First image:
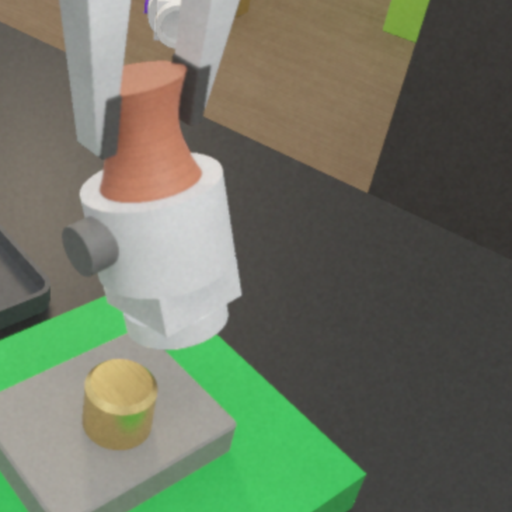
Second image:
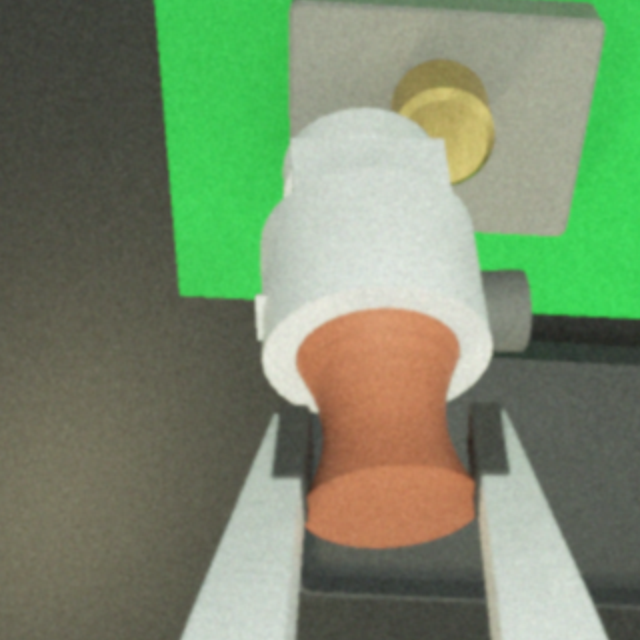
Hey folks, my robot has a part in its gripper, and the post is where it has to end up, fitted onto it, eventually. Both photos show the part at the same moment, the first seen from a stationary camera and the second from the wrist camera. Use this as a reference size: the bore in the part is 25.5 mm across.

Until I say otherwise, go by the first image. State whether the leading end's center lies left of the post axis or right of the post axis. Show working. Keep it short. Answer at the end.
Leading end at (177, 320), post at (121, 382)
Gap along the axis ≈ 20.4 mm
Pushed straight on, it lands at (169, 362)
Its miss has a component of 44.9 px right
Scale that way ≈ 2.93 px/mm
Offset = 44.9 / 2.93 = 15.3 mm
Final answer: Right

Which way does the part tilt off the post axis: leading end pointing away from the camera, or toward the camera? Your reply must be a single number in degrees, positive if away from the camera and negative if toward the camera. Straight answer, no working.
-10

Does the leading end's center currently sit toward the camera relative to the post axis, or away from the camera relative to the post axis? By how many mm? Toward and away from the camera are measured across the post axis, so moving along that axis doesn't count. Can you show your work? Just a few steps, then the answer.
The first image: leading end at (177, 320), post at (121, 382)
The second image: leading end at (360, 168), post at (443, 142)
Let g be the gap along the axis, d the offset away from the first image's camera, and s the offset to the right in the first image
s ≈ 15.3 mm
In the first image it looks 22.1 mm out along the axis: 0.67 g + 0.74 d - 0.03 s = 22.1
In the second image it looks -18.6 mm across the axis (right is positive): -0.82 d - 0.57 s = -18.6
Solving: g = 20.4 mm, d = 12.0 mm
Final answer: 12.0 mm away

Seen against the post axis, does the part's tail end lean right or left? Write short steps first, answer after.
Leading end at (177, 320)
50 mm back along its center line: (151, 183)
If it were straight, that would be at (197, 198)
The difference has a component of 48.1 px left
At about 3.33 px/mm, that's 48.1 / 3.33 = 14.4 mm
Its tail end leans asin(14.4 / 50) = 17° that way, so its leading end points right
Final answer: Left
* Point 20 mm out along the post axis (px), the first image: (126, 340)
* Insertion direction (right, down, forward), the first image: [-0.08, 0.79, 0.61]
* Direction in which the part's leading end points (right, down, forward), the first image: [0.19, 0.89, 0.42]
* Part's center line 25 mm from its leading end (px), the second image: (368, 256)
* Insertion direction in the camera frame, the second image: [-0.01, -0.64, 0.77]
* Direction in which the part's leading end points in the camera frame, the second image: [-0.08, -0.86, 0.51]
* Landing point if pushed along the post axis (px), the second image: (362, 130)
